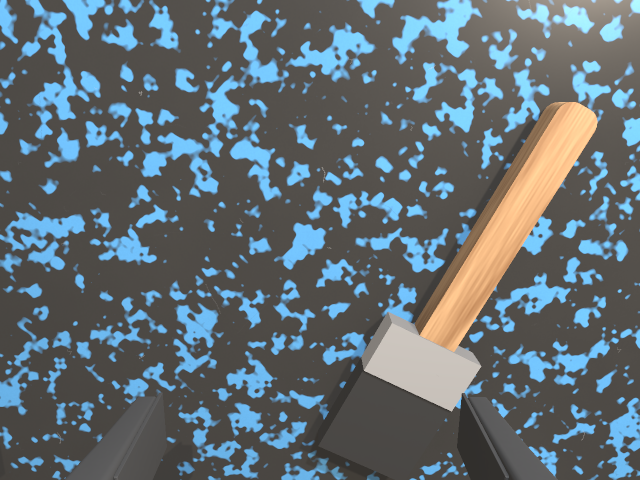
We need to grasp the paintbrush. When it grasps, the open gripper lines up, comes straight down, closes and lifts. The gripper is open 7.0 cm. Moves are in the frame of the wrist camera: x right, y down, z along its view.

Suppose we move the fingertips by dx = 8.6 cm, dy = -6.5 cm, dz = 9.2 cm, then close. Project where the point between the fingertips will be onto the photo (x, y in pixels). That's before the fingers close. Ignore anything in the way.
(519, 188)

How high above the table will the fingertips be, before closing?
0.7 cm

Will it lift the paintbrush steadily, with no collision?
Yes
